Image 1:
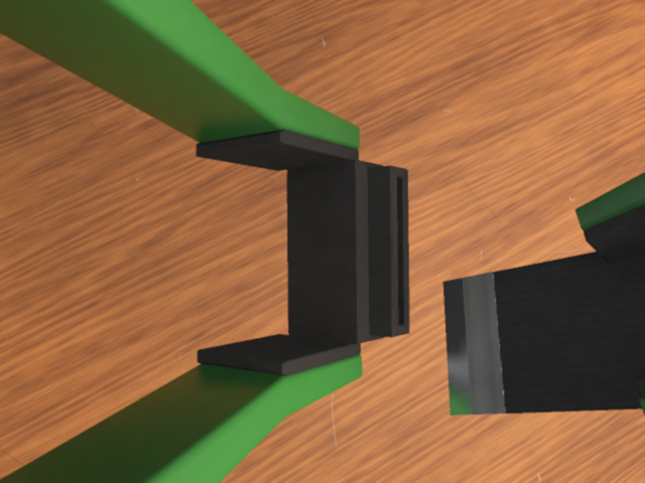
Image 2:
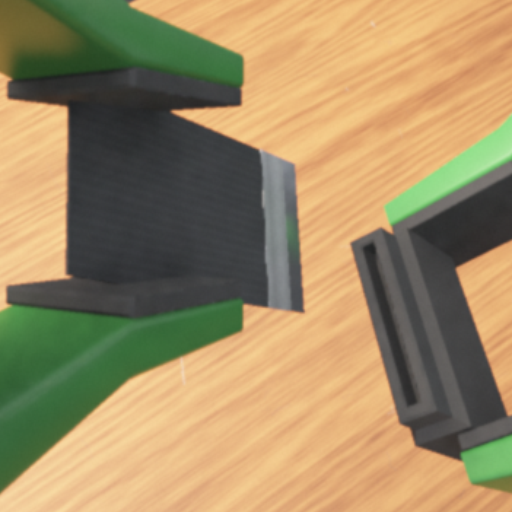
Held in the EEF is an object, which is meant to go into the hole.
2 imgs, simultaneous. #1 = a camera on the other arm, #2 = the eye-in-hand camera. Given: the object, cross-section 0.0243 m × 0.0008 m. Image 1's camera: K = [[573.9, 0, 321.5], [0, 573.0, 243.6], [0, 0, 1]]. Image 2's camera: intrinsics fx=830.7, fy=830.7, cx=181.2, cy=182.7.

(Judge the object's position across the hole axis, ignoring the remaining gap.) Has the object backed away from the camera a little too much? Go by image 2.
Yes

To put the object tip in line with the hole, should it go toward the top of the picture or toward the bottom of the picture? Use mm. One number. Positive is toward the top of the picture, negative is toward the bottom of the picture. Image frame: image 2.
-4.3

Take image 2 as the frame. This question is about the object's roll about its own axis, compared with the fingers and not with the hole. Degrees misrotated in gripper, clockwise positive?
-11°

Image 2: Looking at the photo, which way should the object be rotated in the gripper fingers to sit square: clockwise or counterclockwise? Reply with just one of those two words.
clockwise

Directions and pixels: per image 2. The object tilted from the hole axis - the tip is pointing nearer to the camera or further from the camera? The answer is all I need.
further

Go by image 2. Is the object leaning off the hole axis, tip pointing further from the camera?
yes

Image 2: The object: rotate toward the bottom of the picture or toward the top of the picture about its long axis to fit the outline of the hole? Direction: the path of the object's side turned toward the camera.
up

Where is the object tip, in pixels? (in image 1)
[447, 346]

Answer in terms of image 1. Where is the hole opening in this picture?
[401, 251]

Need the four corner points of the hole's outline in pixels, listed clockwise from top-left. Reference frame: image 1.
[397, 176], [404, 178], [405, 324], [399, 325]

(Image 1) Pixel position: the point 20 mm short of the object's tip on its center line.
[559, 332]

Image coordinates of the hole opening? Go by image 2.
[388, 319]

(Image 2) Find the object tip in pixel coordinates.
[297, 237]

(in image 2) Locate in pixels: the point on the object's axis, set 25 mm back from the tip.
[203, 209]

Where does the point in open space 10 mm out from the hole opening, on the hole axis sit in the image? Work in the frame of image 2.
[351, 300]

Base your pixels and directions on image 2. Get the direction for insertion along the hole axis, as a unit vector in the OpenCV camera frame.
[0.67, 0.37, 0.65]

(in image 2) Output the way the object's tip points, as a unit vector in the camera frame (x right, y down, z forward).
[0.62, 0.20, 0.76]

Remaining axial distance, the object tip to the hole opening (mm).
3.8 mm

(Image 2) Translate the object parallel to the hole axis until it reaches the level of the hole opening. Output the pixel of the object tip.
[310, 244]

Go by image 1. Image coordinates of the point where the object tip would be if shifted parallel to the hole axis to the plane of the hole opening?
[428, 344]

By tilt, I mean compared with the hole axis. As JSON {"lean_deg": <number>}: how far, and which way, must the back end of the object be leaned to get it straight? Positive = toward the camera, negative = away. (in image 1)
{"lean_deg": -2}

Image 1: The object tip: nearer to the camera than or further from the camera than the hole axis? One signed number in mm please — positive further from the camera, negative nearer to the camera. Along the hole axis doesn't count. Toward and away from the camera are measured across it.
10.9

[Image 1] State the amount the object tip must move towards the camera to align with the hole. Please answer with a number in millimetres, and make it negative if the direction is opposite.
10.9
